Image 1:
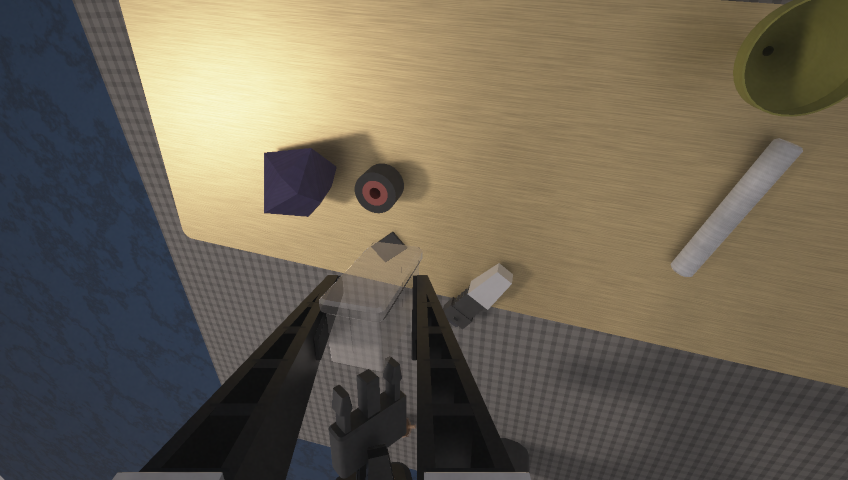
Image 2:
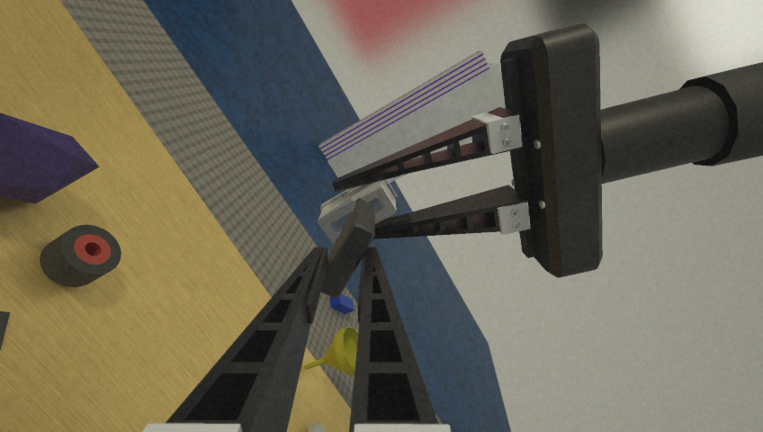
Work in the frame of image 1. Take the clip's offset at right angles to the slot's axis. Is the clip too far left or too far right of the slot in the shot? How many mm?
Left, 6 mm
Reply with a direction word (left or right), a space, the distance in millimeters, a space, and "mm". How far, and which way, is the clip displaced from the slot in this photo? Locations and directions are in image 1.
left 6 mm
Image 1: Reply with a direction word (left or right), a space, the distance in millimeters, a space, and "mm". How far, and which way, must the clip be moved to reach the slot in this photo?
right 6 mm
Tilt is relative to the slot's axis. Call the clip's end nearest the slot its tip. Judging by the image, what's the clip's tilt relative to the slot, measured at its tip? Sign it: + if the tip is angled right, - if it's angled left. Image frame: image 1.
2°
